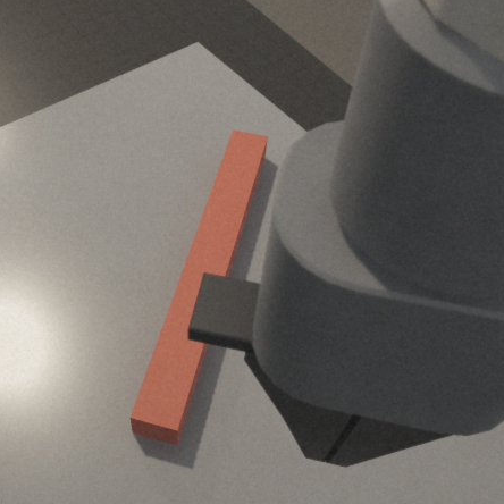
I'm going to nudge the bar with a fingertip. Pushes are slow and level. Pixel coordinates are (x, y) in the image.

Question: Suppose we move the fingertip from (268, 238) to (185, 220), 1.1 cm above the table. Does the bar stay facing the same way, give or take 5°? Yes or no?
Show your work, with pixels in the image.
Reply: In the image, it goes mostly left.
The center of mass is at (209, 264).
The push's line passes above the center of mass.
Pushing left, above the center of mass, turns it counterclockwise.
Answer: No
